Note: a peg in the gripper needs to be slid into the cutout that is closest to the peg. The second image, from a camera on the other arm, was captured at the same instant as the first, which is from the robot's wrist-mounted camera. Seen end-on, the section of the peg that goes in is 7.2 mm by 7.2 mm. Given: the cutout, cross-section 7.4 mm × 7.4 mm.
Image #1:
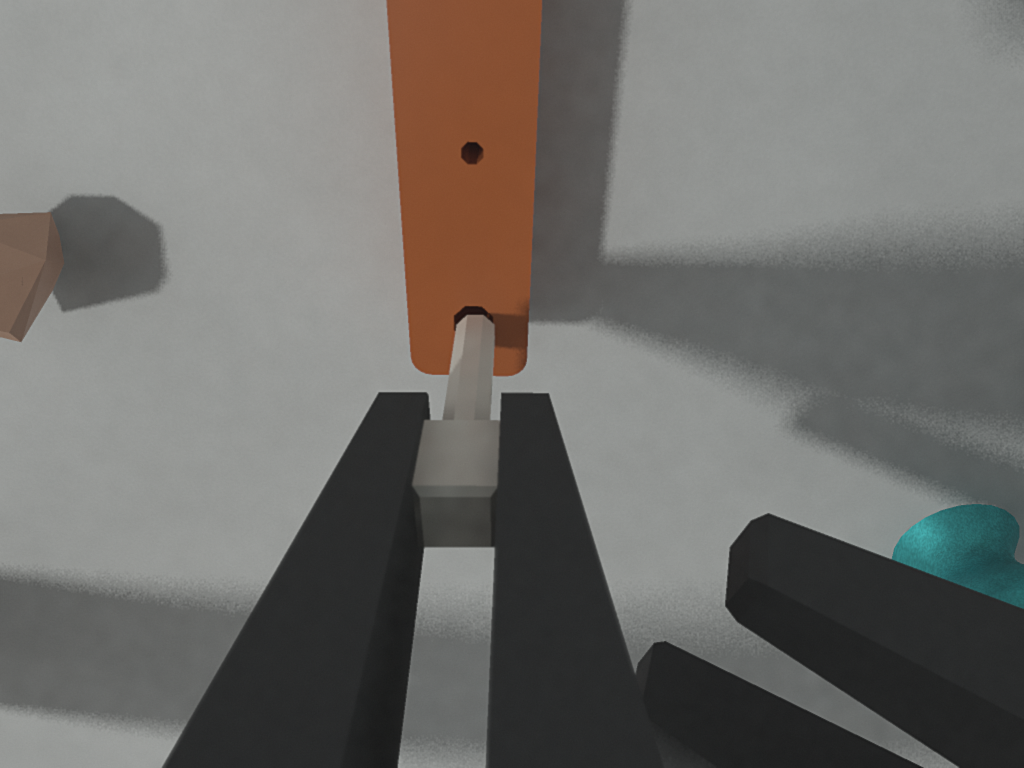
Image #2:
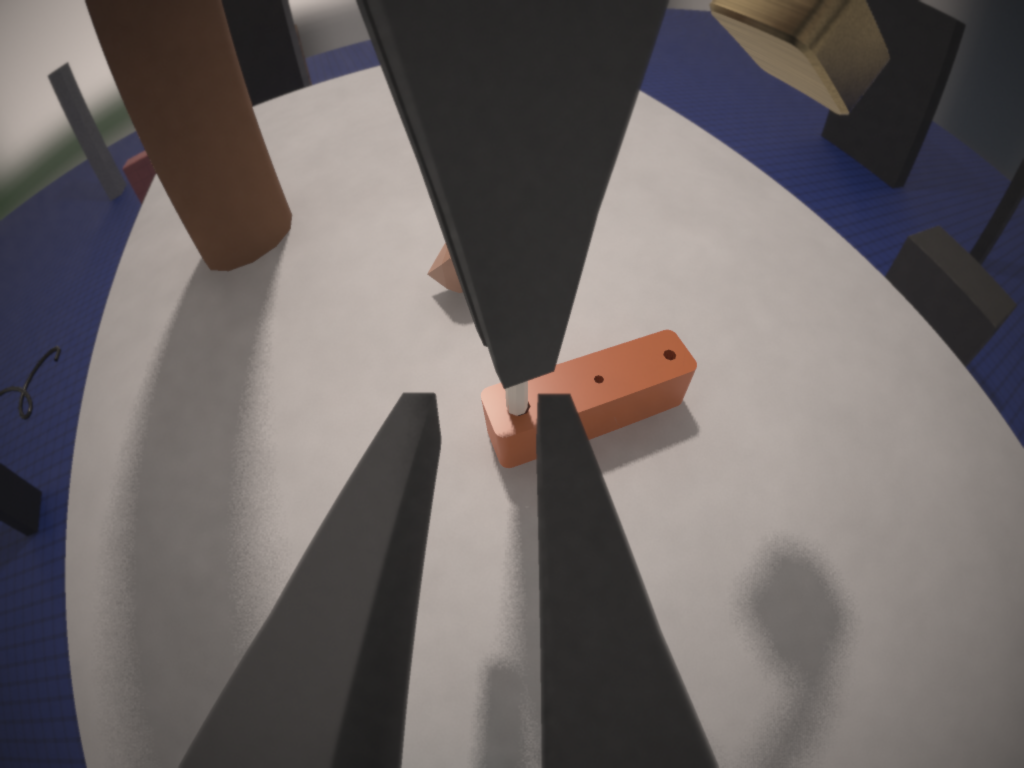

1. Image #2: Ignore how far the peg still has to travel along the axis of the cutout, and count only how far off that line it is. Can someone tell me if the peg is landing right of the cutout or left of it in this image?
It's landing left of it.
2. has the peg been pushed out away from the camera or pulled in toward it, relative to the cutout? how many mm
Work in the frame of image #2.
pulled in toward the camera, 0.8 mm
